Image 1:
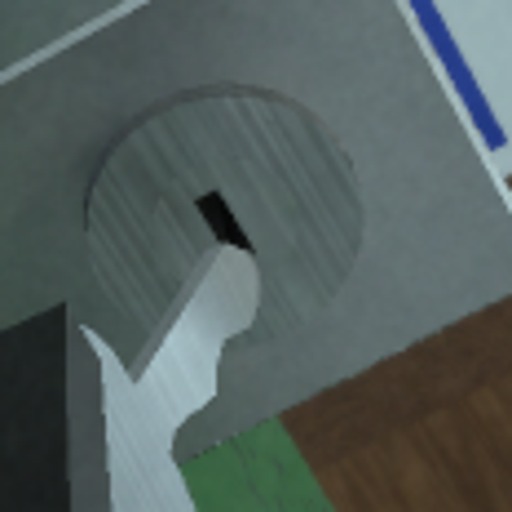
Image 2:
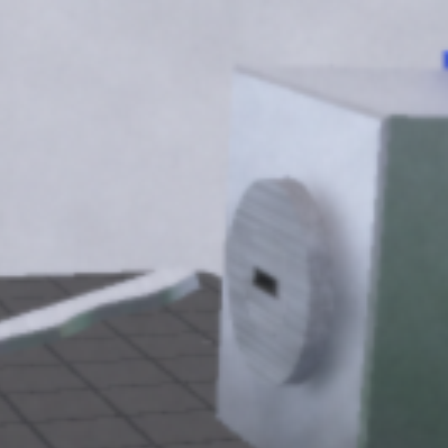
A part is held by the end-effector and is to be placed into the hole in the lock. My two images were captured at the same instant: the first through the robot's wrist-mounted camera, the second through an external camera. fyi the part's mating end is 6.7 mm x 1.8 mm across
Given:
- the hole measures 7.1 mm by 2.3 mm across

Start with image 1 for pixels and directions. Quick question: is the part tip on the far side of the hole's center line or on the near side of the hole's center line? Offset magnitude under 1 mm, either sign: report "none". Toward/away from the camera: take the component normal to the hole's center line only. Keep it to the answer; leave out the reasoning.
none

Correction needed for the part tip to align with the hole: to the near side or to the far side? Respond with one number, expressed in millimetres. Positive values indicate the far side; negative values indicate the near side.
+0.5

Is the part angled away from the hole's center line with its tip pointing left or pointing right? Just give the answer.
Right

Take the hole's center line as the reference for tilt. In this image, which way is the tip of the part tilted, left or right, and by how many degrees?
Right, 21 degrees
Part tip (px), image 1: x=244, y=265
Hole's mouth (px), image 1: x=225, y=226
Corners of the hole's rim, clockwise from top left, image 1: x=193, y=200, x=216, y=188, x=256, y=252, x=233, y=265
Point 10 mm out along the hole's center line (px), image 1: x=237, y=281
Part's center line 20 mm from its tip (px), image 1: x=171, y=385
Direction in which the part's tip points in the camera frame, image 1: [0.33, -0.41, 0.85]
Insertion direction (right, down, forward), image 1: [-0.05, -0.43, 0.90]
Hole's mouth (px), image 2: x=265, y=282
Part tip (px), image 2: x=196, y=277
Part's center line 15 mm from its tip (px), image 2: x=67, y=318
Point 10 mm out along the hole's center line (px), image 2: x=183, y=285
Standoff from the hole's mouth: 8.5 mm
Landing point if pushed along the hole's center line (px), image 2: x=265, y=274
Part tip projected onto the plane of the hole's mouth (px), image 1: x=232, y=219

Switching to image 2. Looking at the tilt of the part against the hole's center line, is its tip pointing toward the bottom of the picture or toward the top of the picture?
Up

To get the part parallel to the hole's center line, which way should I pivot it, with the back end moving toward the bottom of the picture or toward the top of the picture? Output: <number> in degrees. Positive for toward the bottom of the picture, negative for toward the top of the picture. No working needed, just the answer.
-16

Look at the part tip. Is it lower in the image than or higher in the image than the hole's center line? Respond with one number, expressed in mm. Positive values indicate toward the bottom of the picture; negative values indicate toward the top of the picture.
-0.9
